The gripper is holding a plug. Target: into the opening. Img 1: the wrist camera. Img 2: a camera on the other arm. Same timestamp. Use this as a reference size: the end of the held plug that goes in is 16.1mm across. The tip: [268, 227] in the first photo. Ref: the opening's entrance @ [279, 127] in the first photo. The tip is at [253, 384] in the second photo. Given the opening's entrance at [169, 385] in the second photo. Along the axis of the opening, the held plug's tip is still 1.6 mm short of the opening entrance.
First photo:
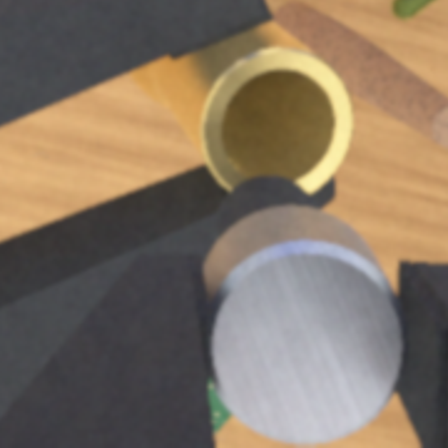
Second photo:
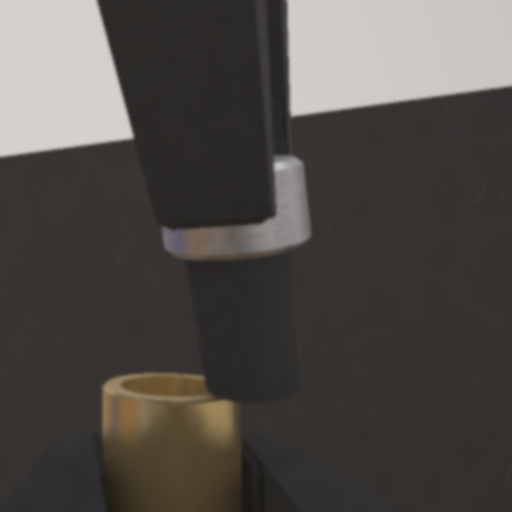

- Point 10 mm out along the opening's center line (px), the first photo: [302, 151]
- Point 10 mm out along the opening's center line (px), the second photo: [168, 325]
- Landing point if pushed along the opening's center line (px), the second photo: [253, 394]
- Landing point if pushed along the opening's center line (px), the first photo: [265, 223]
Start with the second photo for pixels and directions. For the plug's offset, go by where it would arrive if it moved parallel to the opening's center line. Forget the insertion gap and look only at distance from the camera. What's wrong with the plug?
Too close to the camera.
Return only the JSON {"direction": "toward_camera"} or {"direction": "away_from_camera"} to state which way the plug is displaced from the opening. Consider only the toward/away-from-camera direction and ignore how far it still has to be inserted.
{"direction": "toward_camera"}
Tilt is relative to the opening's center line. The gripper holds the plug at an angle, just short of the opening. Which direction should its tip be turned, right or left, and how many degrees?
Left, 5 degrees
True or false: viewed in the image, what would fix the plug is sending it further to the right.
False
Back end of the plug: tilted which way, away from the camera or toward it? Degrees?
Toward the camera, 10°
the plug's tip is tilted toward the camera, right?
no
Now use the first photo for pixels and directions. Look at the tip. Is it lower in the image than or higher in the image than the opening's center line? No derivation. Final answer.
Lower
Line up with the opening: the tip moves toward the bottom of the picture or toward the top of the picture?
Up
